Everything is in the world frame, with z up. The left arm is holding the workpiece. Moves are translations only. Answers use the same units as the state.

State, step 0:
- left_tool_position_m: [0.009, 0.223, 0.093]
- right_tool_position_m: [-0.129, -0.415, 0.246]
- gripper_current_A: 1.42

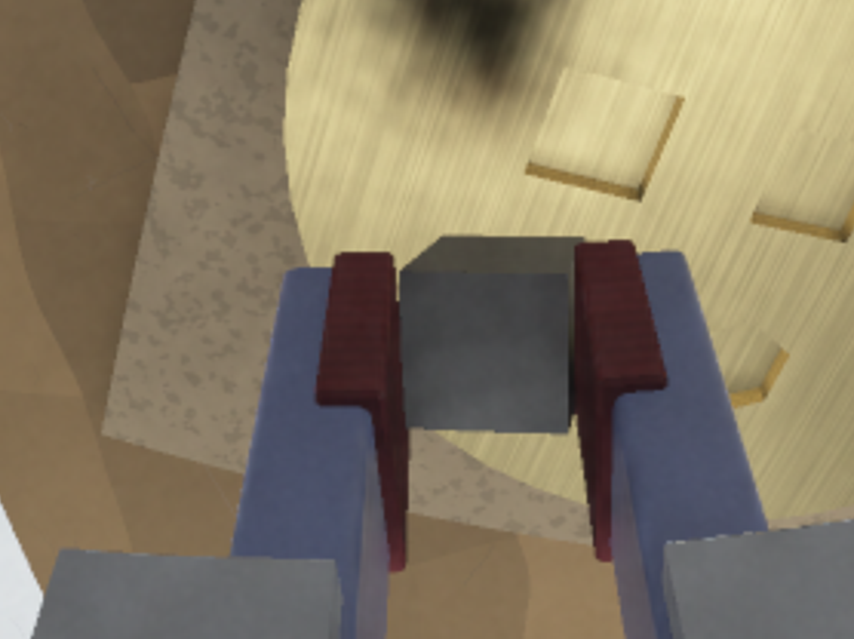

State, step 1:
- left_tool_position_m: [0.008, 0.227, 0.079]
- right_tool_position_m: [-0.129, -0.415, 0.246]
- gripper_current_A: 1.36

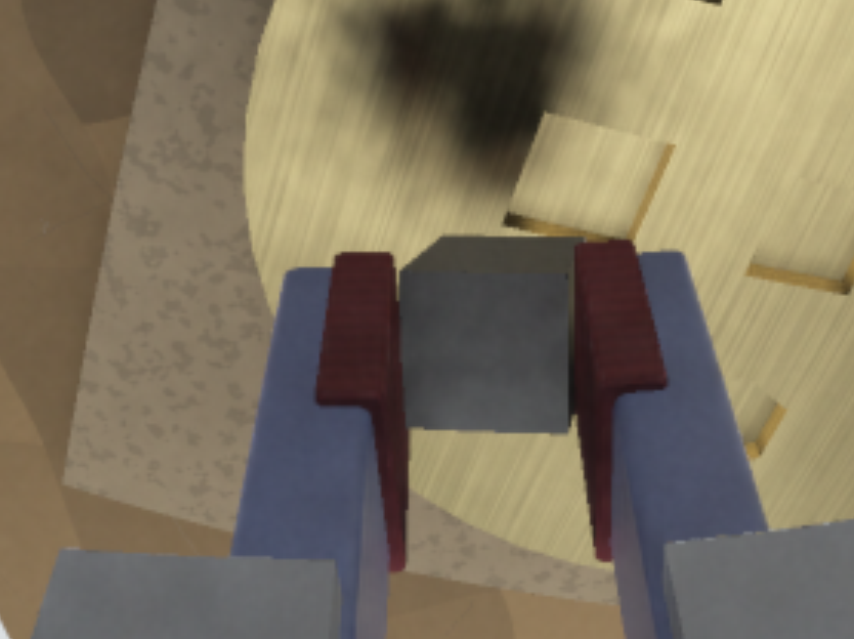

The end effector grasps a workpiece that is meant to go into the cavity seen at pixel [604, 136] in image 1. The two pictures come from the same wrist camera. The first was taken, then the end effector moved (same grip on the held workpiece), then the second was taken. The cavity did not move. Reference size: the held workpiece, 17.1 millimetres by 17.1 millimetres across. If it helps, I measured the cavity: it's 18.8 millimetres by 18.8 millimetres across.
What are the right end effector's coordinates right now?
[-0.129, -0.415, 0.246]

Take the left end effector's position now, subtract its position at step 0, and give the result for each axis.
[-0.001, 0.004, -0.014]

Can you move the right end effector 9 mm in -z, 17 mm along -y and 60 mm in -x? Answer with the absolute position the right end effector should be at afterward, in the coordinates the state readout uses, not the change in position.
[-0.189, -0.432, 0.237]
